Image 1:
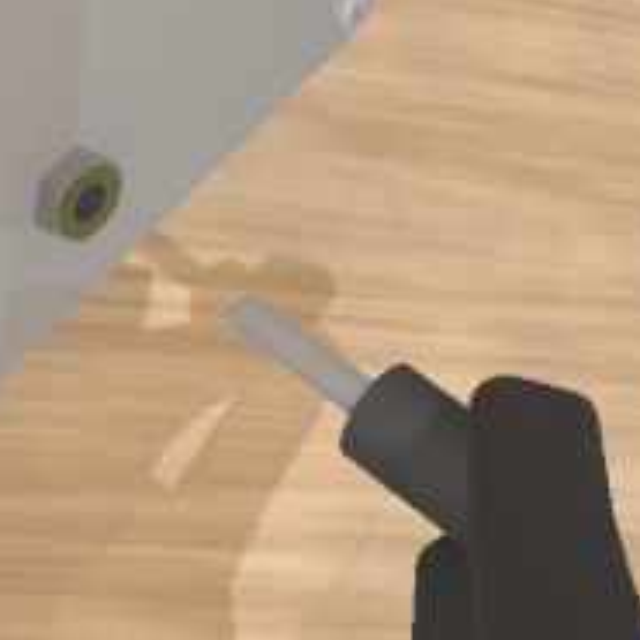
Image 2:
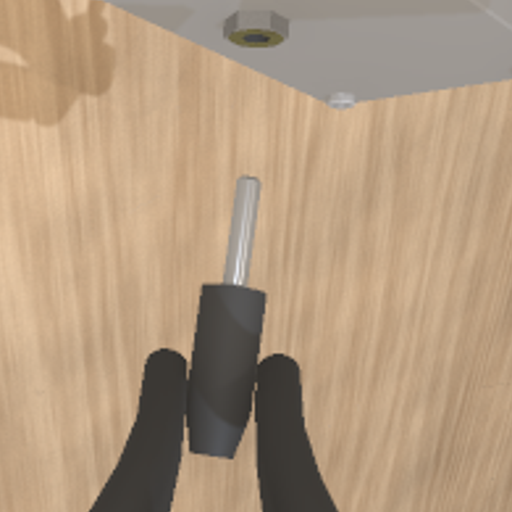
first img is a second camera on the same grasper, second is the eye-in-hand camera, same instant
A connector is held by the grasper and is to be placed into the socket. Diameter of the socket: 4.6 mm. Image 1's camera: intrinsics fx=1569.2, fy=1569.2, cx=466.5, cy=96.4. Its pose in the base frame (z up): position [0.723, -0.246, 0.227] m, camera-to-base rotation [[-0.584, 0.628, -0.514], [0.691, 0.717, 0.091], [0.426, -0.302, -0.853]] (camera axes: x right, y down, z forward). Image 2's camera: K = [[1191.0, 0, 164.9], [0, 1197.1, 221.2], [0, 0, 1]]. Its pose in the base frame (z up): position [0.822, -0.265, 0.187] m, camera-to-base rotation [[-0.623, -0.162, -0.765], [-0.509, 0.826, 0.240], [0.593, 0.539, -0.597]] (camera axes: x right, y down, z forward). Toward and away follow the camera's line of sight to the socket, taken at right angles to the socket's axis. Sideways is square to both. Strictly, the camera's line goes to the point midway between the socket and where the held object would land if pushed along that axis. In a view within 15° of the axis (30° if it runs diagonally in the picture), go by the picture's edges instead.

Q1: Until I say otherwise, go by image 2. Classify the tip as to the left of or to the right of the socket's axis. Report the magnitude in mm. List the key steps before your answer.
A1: Tip at [249, 178], socket at [256, 38]
Gap along the axis ≈ 23.9 mm
Pushed straight in, it lands at [255, 34]
Its miss has a component of 1.2 px left
Scale that way ≈ 6.11 px/mm
Offset = 1.2 / 6.11 = 0.2 mm
So: left, 0.2 mm
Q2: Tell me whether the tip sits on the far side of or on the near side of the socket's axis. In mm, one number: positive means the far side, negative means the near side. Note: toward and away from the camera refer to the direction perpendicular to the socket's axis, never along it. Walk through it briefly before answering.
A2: Image 2: tip at [249, 178], socket at [256, 38]
Image 1: tip at [241, 308], socket at [89, 202]
Let g be the gap along the axis, d the offset away from image 2's camera, and s the offset to the right in image 2
s ≈ -0.2 mm
In image 2 it looks 22.0 mm out along the axis: 0.95 g + 0.32 d = 22.0
In image 1 it looks 1.3 mm across the axis (down is positive): -0.52 d - 0.85 s = 1.3
Solving: g = 23.9 mm, d = -2.2 mm
So: -2.2
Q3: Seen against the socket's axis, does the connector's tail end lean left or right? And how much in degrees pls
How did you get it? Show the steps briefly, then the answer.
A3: Tip at [249, 178]
30 mm back along its center line: [223, 365]
If it were straight, that would be at [242, 367]
The difference has a component of 18.8 px left
At about 6.44 px/mm, that's 18.8 / 6.44 = 2.9 mm
Its tail end leans asin(2.9 / 30) = 6° that way, so its tip points right
So: left, 6 degrees
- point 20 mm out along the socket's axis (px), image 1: [227, 284]
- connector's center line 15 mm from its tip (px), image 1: [352, 391]
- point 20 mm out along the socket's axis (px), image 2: [251, 157]
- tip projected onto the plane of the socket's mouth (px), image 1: [74, 207]
